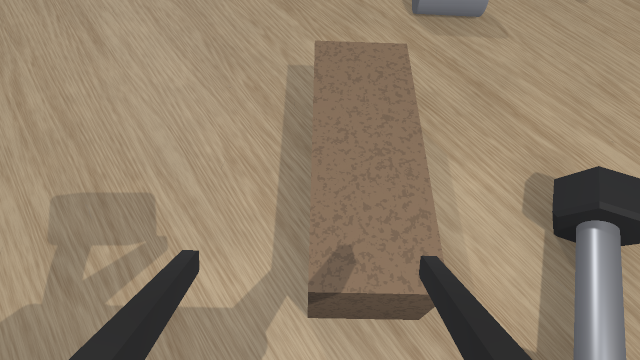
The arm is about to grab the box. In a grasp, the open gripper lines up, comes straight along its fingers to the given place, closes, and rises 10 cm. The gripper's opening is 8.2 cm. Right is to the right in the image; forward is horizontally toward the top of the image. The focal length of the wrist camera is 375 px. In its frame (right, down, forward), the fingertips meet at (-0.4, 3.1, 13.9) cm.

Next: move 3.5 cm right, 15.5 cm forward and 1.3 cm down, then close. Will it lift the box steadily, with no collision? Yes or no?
No

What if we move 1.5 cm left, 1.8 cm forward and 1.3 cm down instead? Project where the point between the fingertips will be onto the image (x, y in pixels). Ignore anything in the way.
(274, 230)

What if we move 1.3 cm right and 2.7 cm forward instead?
(342, 199)

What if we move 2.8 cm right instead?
(385, 263)

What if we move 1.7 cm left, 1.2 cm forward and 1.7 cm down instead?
(270, 247)
